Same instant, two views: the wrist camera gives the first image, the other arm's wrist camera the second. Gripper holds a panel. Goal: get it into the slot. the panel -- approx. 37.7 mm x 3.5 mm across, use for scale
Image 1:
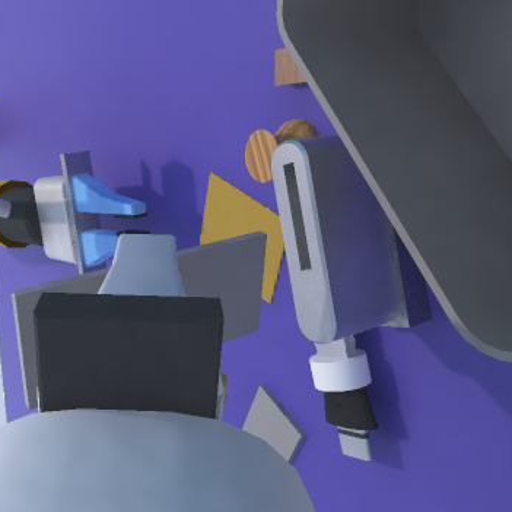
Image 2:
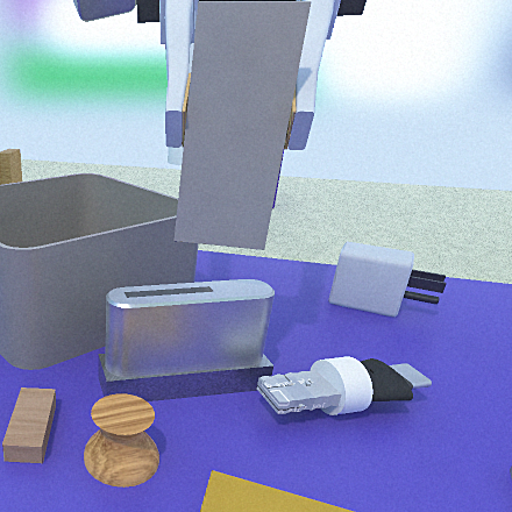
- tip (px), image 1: [259, 282]
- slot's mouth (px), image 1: [297, 217]
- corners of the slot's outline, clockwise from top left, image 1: [282, 165], [293, 161], [311, 269], [300, 270]
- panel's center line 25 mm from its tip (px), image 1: [202, 299]
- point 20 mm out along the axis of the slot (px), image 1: [254, 225]
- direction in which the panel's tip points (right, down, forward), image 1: [0.86, -0.22, 0.45]
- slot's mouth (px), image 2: [169, 291]
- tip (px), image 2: [218, 244]
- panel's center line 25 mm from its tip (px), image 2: [226, 185]
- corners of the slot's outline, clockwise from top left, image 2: [123, 292], [209, 286], [214, 291], [126, 297]
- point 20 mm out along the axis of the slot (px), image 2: [172, 249]
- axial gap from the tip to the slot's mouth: 21 mm
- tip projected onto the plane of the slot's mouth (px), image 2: [212, 289]
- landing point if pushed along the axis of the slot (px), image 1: [304, 270]
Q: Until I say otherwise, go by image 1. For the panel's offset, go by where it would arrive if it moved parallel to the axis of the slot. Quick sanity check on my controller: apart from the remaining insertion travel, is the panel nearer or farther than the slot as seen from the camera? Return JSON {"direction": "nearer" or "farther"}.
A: {"direction": "farther"}
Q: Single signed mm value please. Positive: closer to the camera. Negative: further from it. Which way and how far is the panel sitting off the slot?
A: -2
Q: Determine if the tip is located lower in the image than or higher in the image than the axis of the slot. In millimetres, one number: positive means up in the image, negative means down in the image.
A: -20
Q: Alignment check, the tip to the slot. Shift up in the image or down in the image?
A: up
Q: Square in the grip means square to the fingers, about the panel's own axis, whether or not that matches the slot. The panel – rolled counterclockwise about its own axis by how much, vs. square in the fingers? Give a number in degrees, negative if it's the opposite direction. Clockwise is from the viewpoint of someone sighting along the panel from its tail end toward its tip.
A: 0
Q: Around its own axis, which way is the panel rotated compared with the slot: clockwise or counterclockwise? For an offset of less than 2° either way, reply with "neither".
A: clockwise
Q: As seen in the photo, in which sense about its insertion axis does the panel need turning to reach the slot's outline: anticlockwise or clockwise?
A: anticlockwise
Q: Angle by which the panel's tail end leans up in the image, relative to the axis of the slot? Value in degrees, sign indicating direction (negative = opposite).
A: -2
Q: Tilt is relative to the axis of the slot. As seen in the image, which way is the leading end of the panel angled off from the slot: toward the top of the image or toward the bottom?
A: top
